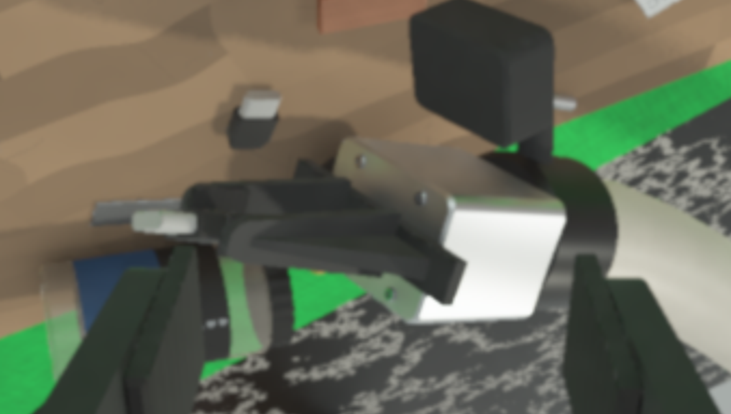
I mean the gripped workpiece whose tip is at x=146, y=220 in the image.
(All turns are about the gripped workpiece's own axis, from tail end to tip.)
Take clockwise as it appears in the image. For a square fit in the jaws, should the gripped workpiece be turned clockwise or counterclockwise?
Clockwise
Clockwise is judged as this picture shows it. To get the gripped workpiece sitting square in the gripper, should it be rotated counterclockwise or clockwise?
Clockwise
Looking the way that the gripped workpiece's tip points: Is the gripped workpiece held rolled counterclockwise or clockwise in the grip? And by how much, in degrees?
Clockwise, 26°
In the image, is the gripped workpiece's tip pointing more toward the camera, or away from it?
Toward
